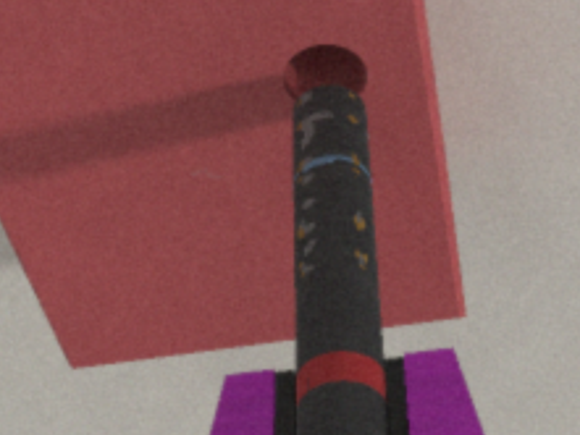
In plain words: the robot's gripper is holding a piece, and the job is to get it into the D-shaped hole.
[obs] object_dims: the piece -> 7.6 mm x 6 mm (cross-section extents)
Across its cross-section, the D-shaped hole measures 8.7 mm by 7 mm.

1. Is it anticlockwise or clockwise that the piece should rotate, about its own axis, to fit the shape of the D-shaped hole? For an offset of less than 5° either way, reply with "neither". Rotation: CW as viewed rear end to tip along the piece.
neither
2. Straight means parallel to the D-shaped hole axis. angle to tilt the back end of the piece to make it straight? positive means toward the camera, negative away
-3°
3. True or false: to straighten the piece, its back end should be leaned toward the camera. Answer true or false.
false
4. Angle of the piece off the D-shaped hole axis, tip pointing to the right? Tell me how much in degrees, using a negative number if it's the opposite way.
0
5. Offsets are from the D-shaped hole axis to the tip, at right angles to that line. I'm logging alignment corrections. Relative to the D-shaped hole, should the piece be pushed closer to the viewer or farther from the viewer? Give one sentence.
It should be pushed closer to the viewer.
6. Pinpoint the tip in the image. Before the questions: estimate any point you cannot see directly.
x=329, y=114
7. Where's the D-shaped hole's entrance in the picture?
x=325, y=77
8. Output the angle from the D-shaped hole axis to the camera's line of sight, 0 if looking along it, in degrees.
40°
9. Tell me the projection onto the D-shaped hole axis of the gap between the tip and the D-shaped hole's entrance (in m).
0.0037 m
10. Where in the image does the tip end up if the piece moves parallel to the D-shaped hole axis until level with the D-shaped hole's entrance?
x=328, y=91
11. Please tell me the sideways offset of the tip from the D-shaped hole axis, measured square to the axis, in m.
0.0018 m
